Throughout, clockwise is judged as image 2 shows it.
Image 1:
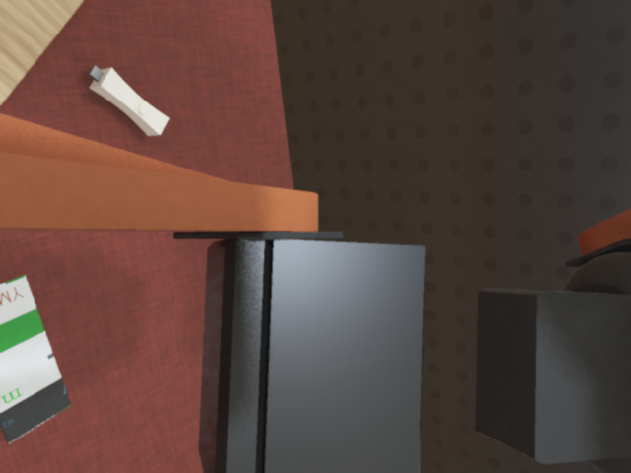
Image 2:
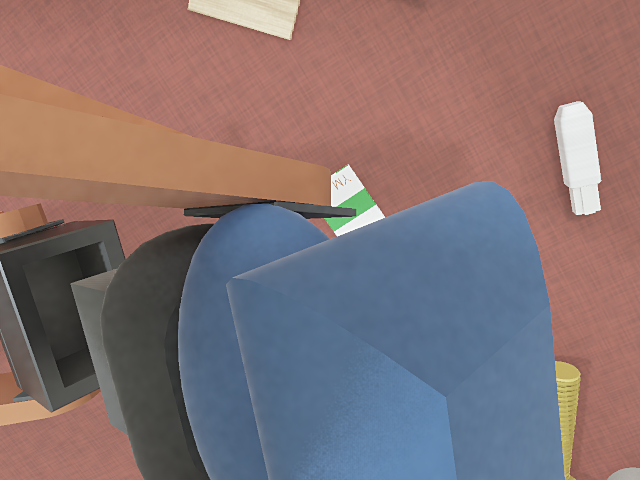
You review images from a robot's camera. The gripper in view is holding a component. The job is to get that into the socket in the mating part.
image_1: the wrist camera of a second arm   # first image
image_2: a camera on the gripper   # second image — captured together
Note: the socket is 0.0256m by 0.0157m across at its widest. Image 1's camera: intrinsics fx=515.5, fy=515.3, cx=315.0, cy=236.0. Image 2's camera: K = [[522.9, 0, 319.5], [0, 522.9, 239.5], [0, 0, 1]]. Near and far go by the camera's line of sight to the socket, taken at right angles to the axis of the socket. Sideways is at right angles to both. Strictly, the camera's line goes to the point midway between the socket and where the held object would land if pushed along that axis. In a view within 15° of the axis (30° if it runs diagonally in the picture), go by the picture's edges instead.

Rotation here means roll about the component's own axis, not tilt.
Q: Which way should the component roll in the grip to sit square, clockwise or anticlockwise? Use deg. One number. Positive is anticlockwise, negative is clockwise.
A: -16.5

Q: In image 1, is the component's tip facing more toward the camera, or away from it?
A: toward

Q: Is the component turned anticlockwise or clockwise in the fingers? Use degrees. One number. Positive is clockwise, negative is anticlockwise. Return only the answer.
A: -16.5
